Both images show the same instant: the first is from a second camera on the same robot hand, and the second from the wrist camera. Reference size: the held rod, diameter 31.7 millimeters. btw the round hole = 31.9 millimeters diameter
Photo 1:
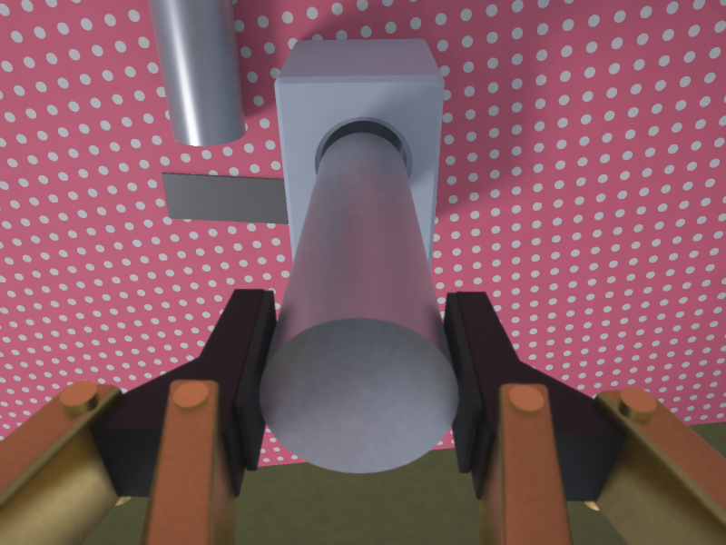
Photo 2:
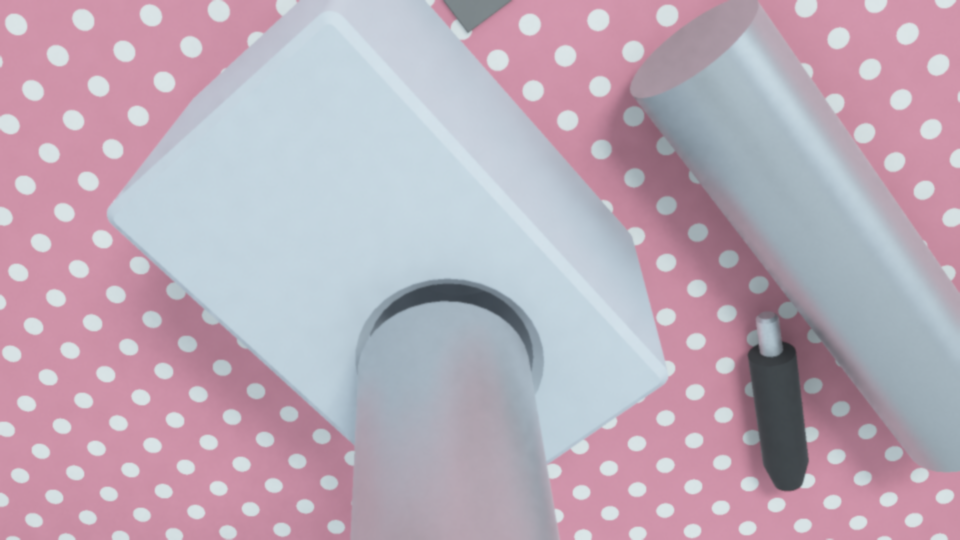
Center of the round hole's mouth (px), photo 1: [363, 165]
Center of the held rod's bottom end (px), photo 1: [362, 177]
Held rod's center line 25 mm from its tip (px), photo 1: [361, 200]
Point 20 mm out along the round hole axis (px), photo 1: [363, 188]
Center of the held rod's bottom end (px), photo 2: [444, 373]
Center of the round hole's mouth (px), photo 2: [449, 362]
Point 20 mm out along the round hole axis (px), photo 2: [445, 422]
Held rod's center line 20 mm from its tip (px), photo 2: [448, 444]
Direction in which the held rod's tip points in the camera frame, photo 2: [-0.07, -0.53, 0.85]
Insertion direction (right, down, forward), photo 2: [0.01, -0.45, 0.89]
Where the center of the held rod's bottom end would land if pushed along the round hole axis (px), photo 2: [445, 355]
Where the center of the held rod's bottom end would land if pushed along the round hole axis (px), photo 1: [362, 169]

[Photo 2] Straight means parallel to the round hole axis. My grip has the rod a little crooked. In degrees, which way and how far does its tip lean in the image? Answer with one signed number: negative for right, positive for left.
5°

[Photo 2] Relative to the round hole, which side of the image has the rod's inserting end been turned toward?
Left

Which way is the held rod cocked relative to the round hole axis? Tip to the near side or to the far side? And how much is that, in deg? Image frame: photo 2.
5 degrees to the near side

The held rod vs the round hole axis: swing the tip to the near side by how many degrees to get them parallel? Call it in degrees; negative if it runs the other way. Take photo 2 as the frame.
-5

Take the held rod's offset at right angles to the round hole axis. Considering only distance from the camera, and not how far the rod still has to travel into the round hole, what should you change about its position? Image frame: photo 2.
Move it farther from the camera

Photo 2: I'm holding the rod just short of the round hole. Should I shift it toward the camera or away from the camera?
I should shift it away from the camera.
